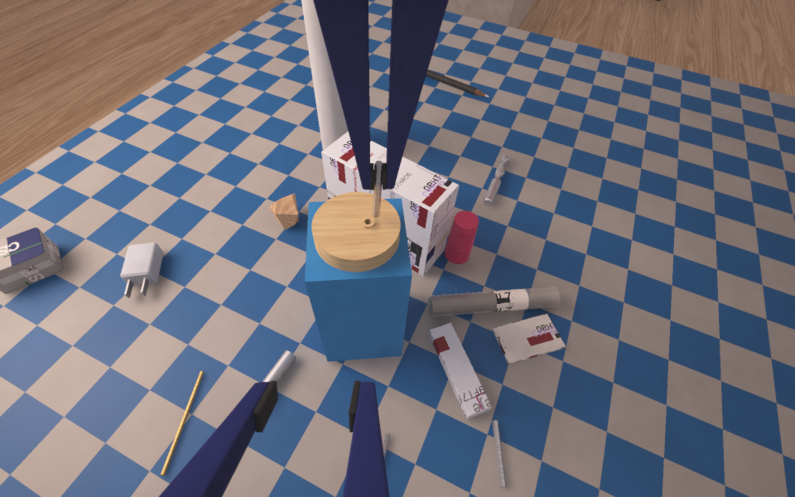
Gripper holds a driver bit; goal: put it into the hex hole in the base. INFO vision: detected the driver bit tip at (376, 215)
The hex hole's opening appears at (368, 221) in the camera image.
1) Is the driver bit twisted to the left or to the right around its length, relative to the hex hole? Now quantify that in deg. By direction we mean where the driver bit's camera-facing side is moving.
Unclear from this view: probably between 14 degrees left and 27 degrees right. I'd look again from closer, or from another side.

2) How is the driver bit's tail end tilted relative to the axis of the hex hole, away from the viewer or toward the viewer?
toward

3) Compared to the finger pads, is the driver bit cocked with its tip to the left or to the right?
left

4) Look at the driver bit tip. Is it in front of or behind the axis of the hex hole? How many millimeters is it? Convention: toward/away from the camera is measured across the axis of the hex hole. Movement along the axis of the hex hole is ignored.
2.7 mm behind

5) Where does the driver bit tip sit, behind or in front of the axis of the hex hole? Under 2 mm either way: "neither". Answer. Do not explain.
behind

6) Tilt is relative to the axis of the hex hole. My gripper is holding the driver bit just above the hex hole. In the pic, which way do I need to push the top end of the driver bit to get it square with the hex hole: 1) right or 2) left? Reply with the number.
2

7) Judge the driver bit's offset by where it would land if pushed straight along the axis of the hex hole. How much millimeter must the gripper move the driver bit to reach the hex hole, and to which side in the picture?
4.7 mm to the left

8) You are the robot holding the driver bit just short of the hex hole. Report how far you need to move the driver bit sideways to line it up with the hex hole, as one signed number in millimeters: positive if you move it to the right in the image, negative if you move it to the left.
-4.7 mm
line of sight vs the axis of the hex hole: 40 degrees
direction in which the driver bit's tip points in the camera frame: [-0.08, 0.52, 0.85]
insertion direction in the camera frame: [-0.04, 0.59, 0.80]
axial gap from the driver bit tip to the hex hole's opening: 2.4 mm
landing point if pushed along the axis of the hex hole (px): (376, 217)
